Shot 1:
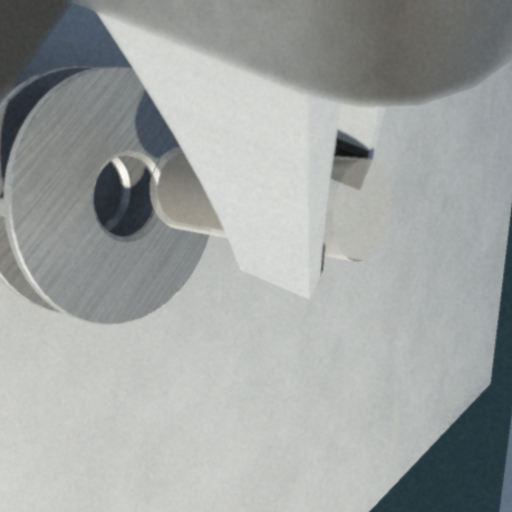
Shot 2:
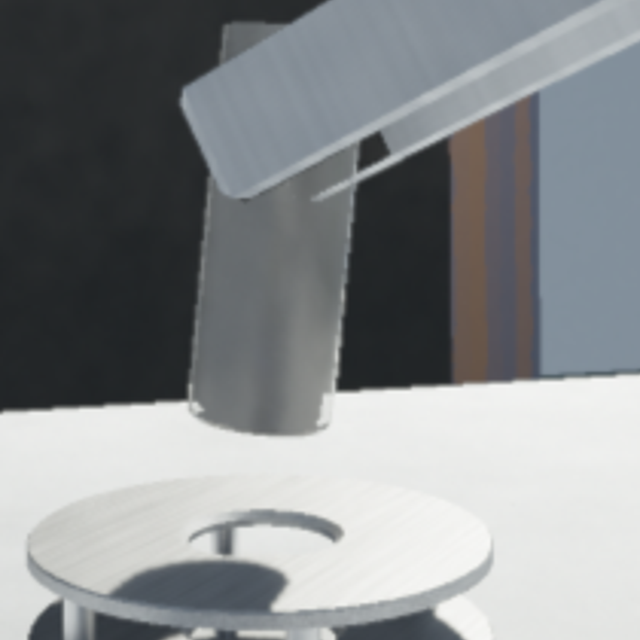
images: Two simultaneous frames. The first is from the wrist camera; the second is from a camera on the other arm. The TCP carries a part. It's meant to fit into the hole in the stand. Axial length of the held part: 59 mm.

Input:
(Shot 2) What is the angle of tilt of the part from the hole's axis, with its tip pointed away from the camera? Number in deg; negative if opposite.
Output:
-1
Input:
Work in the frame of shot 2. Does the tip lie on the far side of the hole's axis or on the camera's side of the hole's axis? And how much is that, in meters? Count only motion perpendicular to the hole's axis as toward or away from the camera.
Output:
camera's side, 0.004 m
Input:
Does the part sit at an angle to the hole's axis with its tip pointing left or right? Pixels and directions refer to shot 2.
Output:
left
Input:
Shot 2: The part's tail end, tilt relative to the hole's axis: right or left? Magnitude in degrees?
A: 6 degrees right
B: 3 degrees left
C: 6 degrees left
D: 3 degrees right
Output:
A
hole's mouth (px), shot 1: (130, 197)
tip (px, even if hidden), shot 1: (181, 187)
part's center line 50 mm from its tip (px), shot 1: (329, 206)
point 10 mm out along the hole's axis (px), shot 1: (156, 200)
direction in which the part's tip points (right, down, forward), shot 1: [-0.80, -0.16, 0.58]
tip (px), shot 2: (258, 422)
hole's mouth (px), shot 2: (261, 532)
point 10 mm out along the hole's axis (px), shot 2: (260, 468)
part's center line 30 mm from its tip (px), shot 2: (277, 225)
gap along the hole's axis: 0.018 m
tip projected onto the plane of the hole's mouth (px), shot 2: (260, 540)
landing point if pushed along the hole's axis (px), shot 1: (134, 181)
